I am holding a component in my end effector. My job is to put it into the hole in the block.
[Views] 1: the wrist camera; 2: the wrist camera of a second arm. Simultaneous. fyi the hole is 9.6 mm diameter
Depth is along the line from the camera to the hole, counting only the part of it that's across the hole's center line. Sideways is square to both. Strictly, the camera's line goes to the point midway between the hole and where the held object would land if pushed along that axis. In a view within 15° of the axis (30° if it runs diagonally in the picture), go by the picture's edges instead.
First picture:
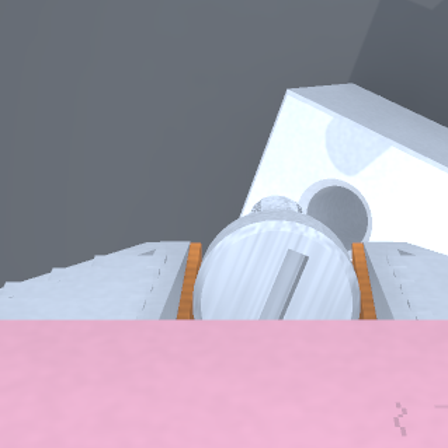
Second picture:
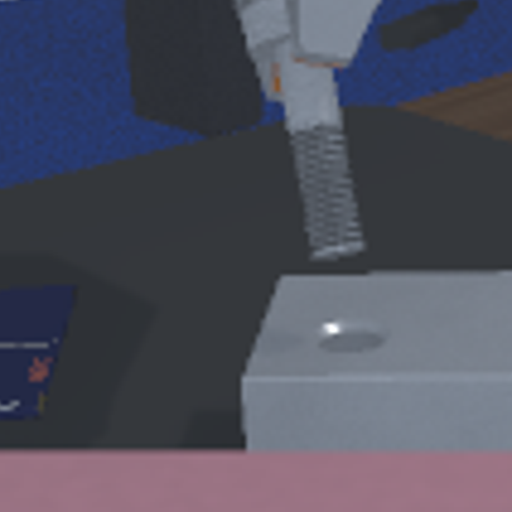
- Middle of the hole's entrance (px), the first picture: (333, 220)
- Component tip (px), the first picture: (276, 224)
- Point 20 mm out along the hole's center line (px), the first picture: (264, 246)
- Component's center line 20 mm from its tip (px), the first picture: (276, 260)
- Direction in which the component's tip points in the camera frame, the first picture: [0.00, -0.10, 1.00]
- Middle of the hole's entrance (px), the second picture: (351, 336)
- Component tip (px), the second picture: (339, 253)
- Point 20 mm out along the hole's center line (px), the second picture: (343, 206)
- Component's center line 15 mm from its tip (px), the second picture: (320, 152)
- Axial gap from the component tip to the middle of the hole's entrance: 14 mm
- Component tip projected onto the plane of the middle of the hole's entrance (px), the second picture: (344, 342)
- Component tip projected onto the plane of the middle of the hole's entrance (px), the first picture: (322, 208)
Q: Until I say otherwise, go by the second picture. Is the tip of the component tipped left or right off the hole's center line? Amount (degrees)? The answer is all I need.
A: 7.0° right
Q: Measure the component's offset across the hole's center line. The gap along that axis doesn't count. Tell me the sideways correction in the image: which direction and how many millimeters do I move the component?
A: Right, 1 mm
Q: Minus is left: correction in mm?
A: 1 mm
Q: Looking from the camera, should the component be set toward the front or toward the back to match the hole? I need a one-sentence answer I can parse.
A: It should be set toward the back.
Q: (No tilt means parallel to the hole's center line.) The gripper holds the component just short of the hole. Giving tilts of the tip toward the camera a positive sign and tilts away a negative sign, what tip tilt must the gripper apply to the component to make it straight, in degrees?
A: -27.4°
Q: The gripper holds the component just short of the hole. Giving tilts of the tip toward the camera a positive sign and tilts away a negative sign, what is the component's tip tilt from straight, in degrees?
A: +27.4°
